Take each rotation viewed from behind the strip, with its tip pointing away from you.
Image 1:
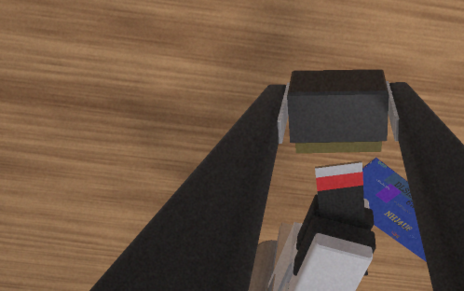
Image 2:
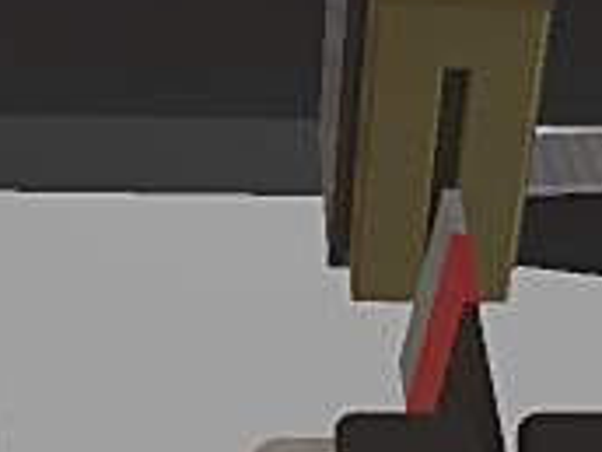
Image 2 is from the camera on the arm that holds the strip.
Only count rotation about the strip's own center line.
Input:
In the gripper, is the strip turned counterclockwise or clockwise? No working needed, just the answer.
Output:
Clockwise
